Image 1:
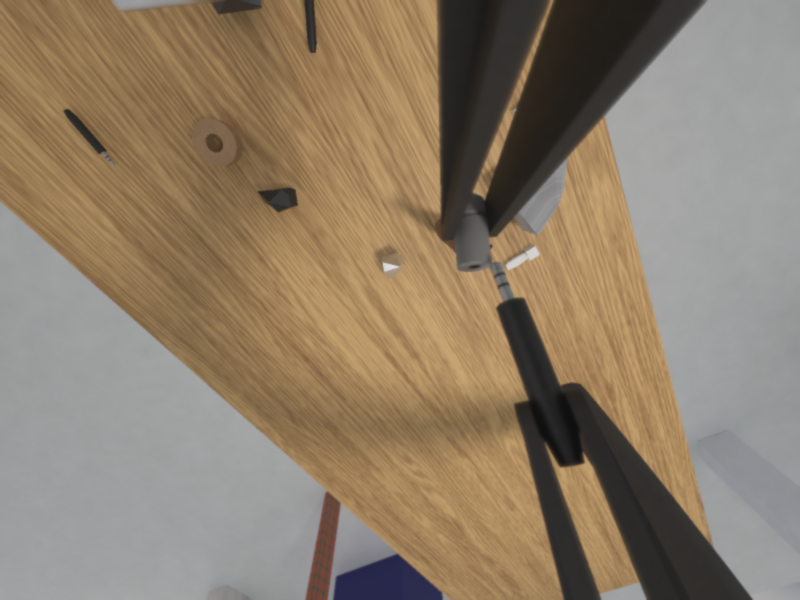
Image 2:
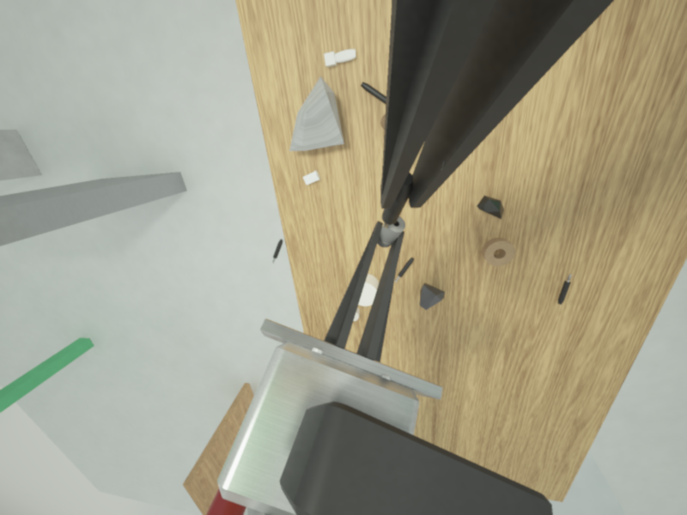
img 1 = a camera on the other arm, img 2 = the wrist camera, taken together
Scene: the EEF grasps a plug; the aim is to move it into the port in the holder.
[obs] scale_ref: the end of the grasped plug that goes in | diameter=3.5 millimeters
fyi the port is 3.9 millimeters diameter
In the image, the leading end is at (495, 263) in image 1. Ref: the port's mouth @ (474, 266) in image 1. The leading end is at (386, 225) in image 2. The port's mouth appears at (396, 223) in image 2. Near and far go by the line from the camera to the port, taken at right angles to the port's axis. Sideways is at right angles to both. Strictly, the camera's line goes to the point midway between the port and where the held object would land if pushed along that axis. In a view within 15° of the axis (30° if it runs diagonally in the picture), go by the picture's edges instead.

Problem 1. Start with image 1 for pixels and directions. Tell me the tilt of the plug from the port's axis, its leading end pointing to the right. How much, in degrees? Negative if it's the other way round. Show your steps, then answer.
Leading end at (495, 263)
50 mm back along its center line: (563, 442)
If it were straight, that would be at (517, 440)
The difference has a component of 41.3 px to the right
At about 4.34 px/mm, that's 41.3 / 4.34 = 9.5 mm
Its tail end leans asin(9.5 / 50) = 11° that way, so its leading end points to the left
=> -11
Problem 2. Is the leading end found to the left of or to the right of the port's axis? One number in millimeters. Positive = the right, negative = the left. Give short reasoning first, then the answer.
Leading end at (495, 263), port at (474, 266)
Gap along the axis ≈ 1.0 mm
Pushed straight in, it lands at (494, 260)
Its miss has a component of 20.7 px to the right
Scale that way ≈ 3.34 px/mm
Offset = 20.7 / 3.34 = 6.2 mm
=> 6.2
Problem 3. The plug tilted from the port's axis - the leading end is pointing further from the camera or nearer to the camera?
further
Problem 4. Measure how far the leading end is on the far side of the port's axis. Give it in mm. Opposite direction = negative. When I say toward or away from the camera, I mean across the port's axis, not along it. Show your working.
Image 1: leading end at (495, 263), port at (474, 266)
Image 2: leading end at (386, 225), port at (396, 223)
Let g be the gap along the axis, d the offset away from image 1's camera, and s the offset to the right in image 1
s ≈ 6.2 mm
In image 1 it looks 0.0 mm out along the axis: 0.95 g + 0.3 d - 0.01 s = 0.0
In image 2 it looks -4.1 mm out along the axis: 0.59 g + 0.7 d - 0.41 s = -4.1
Solving: g = 1.0 mm, d = -3.1 mm
=> -3.1
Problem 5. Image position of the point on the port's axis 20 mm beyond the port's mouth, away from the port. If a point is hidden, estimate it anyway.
(481, 329)
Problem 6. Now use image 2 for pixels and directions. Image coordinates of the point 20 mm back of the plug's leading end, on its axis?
(391, 212)
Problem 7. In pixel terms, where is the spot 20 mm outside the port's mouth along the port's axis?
(410, 204)
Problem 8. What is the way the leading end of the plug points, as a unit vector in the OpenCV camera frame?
[0.03, 0.19, 0.98]
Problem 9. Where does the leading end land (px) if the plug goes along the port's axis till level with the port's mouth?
(385, 226)
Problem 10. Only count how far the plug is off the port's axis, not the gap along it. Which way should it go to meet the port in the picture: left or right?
Right
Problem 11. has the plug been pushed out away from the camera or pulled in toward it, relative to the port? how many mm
pulled in toward the camera, 5.6 mm
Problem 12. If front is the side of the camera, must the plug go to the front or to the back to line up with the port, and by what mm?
To the back, 5.6 mm.
